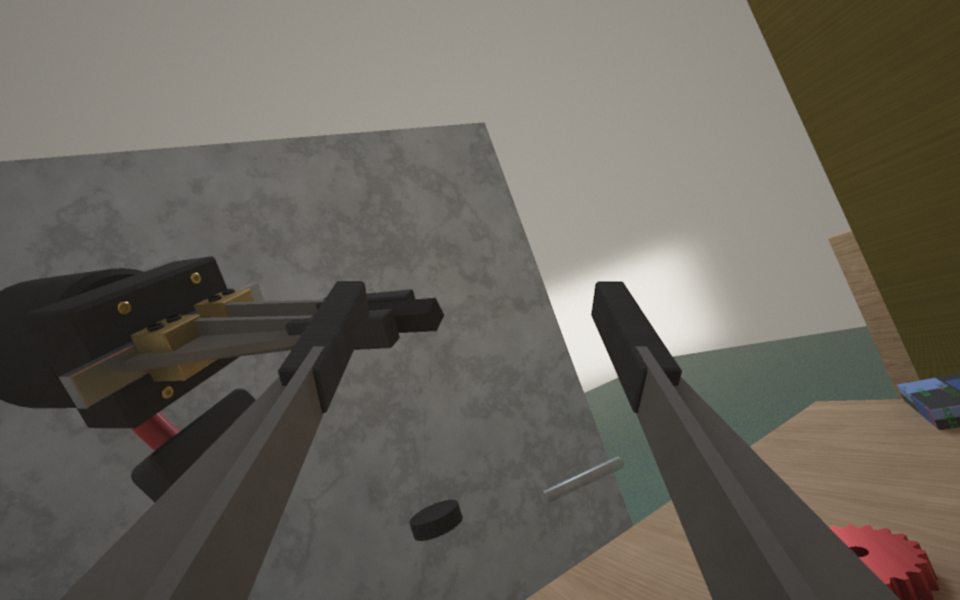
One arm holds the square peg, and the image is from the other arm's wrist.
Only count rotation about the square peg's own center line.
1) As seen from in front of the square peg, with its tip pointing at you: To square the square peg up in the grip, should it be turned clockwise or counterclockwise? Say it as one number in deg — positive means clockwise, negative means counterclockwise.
17

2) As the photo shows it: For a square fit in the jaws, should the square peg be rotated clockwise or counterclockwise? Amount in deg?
17 degrees clockwise

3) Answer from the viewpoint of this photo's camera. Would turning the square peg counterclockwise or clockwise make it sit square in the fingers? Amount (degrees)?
17 degrees clockwise
